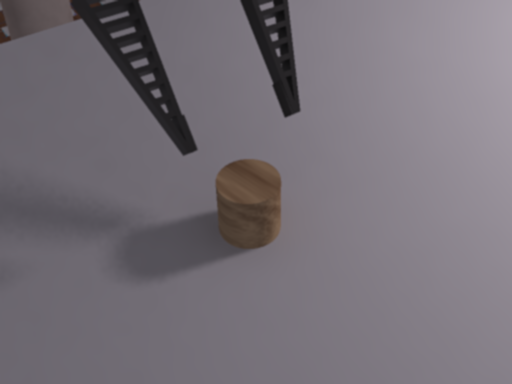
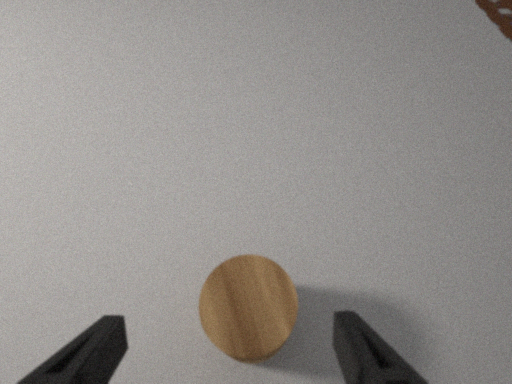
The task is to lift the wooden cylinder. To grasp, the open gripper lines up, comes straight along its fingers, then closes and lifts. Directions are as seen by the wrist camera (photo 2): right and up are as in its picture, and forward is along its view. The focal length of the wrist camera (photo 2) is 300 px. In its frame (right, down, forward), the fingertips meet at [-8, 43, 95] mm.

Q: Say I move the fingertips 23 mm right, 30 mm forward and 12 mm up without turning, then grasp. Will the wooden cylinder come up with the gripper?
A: No.
